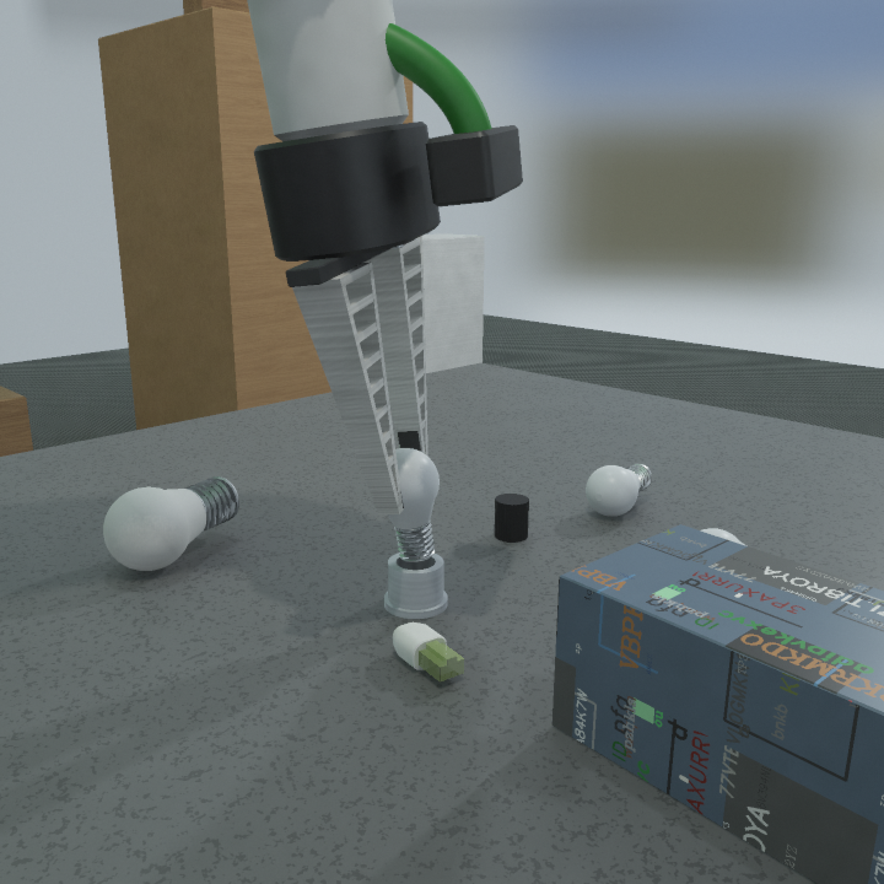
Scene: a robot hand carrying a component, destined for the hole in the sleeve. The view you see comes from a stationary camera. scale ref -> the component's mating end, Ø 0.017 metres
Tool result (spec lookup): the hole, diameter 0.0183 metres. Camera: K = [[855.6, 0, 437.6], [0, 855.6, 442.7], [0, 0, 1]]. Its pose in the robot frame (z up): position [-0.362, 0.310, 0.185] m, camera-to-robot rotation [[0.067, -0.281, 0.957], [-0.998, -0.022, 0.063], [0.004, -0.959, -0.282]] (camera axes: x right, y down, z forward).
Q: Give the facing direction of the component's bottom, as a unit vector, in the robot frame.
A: [0.08, -0.14, -0.99]
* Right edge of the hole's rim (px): (435, 561)
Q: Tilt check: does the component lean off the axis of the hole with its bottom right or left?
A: Right
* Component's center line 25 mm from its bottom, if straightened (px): (417, 502)
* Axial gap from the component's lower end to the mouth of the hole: 4.3 mm
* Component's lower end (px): (417, 554)
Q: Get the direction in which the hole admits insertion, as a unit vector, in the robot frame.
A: [0.00, 0.00, -1.00]
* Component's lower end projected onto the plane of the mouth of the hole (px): (417, 562)
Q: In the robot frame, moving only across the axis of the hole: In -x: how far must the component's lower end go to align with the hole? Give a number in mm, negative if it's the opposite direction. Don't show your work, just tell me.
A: -1.0
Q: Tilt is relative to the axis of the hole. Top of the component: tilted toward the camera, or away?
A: Toward
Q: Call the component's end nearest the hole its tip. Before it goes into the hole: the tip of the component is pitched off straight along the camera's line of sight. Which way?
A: Away from the lens
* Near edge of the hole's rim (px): (415, 570)
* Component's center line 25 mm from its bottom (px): (409, 504)
